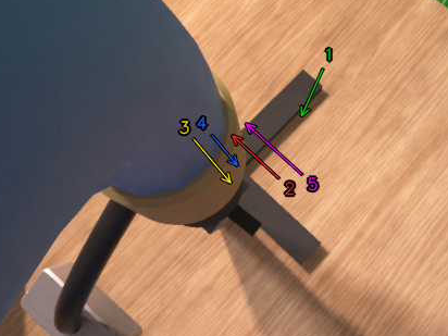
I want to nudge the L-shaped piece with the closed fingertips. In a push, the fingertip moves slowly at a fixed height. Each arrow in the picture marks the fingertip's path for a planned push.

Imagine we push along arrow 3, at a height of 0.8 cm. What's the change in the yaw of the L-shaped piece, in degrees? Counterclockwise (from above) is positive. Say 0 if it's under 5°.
18
